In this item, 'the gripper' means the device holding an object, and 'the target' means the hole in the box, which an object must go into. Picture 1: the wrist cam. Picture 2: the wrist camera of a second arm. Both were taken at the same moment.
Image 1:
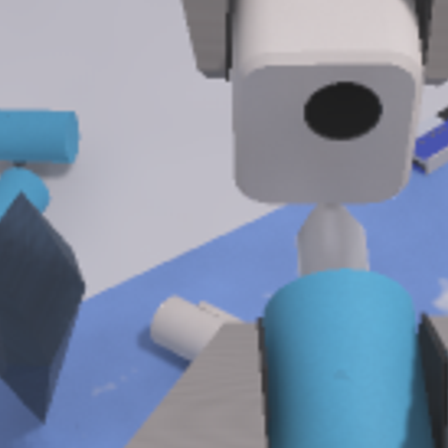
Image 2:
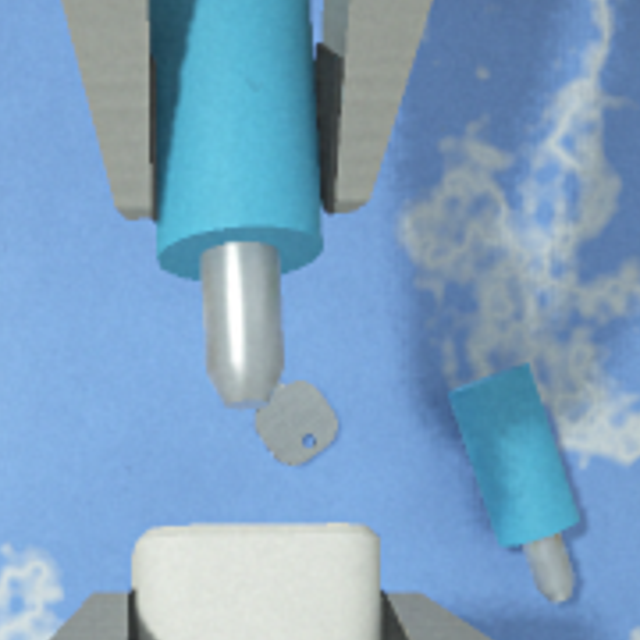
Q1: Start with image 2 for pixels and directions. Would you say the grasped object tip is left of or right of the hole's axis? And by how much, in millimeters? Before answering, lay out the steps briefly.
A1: Tip at (247, 405), hole at (233, 533)
Gap along the axis ≈ 17.8 mm
Pushed straight in, it lands at (249, 537)
Its miss has a component of 16.1 px right
Scale that way ≈ 7.58 px/mm
Offset = 16.1 / 7.58 = 2.1 mm
=> Right, 2.1 mm

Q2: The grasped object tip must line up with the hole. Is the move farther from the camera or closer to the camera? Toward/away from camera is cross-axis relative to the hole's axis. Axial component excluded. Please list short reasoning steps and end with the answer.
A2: Image 2: tip at (247, 405), hole at (233, 533)
Image 1: tip at (328, 214), hole at (342, 112)
Let g be the gap along the axis, d the offset away from image 2's camera, and s the offset to the right in image 2
s ≈ 2.1 mm
In image 2 it looks 17.2 mm out along the axis: 0.99 g - 0.11 d = 17.2
In image 1 it looks 15.6 mm out along the axis: 0.68 g + 0.71 d - 0.16 s = 15.6
Solving: g = 18.0 mm, d = 5.2 mm
=> Closer

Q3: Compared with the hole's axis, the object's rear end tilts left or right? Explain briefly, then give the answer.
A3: Tip at (247, 405)
50 mm back along its center line: (228, 35)
If it were straight, that would be at (240, 35)
The difference has a component of 11.5 px left
At about 7.44 px/mm, that's 11.5 / 7.44 = 1.5 mm
Its rear end leans asin(1.5 / 50) = 2° that way, so its tip points right
=> Left

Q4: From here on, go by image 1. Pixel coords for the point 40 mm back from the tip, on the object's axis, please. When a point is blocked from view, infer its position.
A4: (348, 432)

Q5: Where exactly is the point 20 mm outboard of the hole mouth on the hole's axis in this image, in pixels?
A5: (348, 203)

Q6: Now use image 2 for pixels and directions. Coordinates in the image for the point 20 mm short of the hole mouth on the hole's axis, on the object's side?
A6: (230, 380)

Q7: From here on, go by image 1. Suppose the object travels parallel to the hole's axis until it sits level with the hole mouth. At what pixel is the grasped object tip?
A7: (324, 134)
